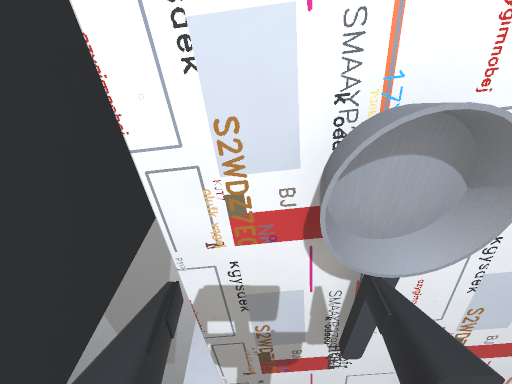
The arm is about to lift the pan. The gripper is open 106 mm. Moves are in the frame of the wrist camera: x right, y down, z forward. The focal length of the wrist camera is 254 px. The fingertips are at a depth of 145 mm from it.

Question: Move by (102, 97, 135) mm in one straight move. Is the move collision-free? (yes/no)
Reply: yes
